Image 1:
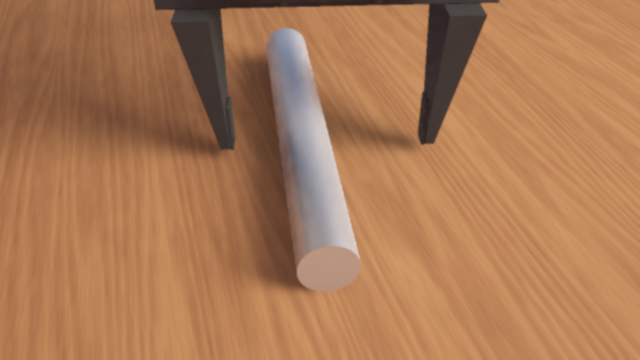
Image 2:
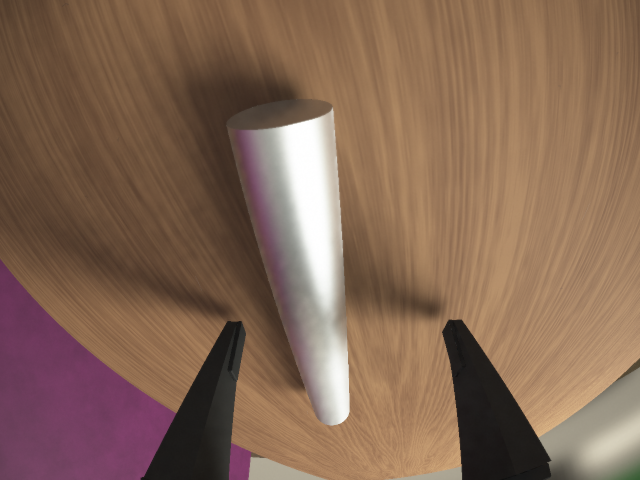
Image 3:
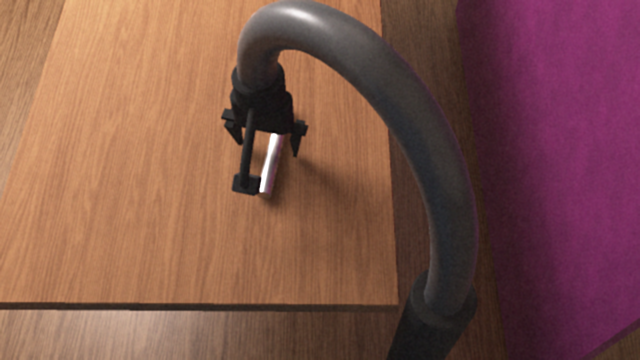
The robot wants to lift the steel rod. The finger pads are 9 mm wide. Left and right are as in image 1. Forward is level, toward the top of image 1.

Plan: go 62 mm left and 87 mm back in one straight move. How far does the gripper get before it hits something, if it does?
About 62 mm
